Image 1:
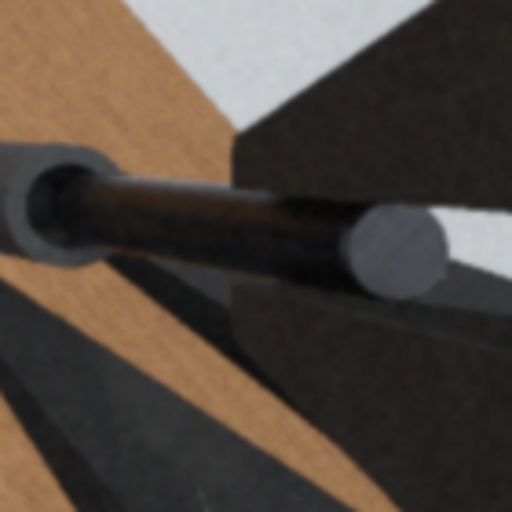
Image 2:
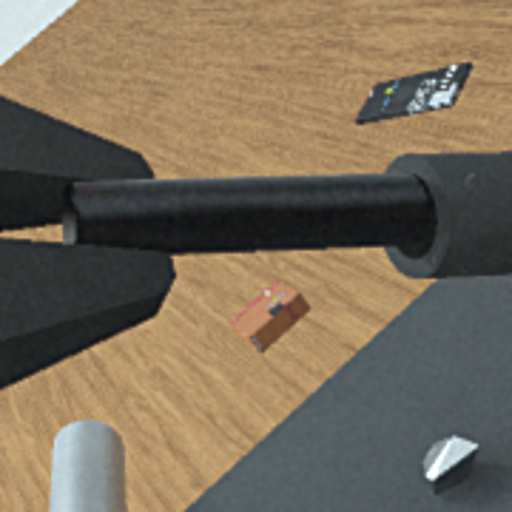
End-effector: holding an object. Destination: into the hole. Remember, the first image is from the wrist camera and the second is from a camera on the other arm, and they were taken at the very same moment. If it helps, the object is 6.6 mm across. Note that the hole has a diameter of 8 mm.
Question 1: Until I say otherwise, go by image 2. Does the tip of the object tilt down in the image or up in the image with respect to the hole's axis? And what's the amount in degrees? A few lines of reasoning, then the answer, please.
Tip at [409, 209]
30 mm back along its center line: [82, 220]
If it were straight, that would be at [82, 220]
The difference has a component of 0.1 px down in the image
At about 11.84 px/mm, that's 0.1 / 11.84 = 0.0 mm
Its rear end leans asin(0.0 / 30) = 0° that way
Final answer: 0°
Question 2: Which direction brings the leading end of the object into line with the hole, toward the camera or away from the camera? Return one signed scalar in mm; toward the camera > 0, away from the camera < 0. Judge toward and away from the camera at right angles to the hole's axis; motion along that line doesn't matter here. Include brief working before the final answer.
Image 2: tip at [409, 209], hole at [410, 216]
Image 1: tip at [93, 209], hole at [69, 206]
Let g be the gap along the axis, d the offset away from image 2's camera, and s the offset downward in image 2
s ≈ -0.6 mm
In image 2 it looks 0.1 mm out along the axis: 0.85 g + 0.53 d = 0.1
In image 1 it looks 1.8 mm out along the axis: 0.5 g - 0.79 d - 0.36 s = 1.8
Solving: g = 1.0 mm, d = -1.4 mm
Final answer: -1.4
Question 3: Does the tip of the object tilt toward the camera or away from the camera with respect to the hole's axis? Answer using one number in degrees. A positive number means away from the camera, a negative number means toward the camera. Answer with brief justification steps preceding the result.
Tip at [409, 209]
30 mm back along its center line: [82, 220]
If it were straight, that would be at [82, 220]
The difference has a component of 0.0 px away from the camera
At about 2.44 px/mm, that's 0.0 / 2.44 = 0.0 mm
Its rear end leans asin(0.0 / 30) = 0° that way
Final answer: 0
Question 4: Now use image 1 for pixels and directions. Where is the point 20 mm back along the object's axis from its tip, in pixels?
[261, 232]
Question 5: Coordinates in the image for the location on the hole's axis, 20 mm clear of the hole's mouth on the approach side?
[229, 227]
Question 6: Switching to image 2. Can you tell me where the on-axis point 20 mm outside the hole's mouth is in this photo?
[201, 223]
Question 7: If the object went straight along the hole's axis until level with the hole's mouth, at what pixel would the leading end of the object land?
[419, 208]
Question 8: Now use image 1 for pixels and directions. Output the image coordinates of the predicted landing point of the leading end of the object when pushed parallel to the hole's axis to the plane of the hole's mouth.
[86, 208]
